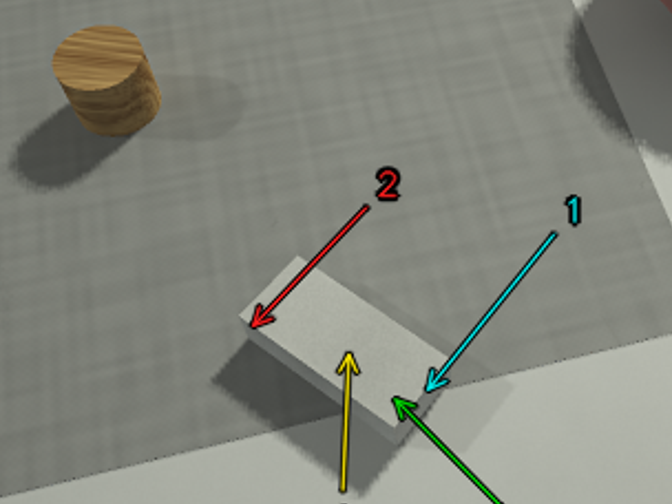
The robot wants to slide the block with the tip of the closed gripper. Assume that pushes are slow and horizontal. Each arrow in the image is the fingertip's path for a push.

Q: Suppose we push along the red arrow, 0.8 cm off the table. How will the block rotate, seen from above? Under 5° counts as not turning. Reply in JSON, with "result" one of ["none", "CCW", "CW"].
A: {"result": "CCW"}
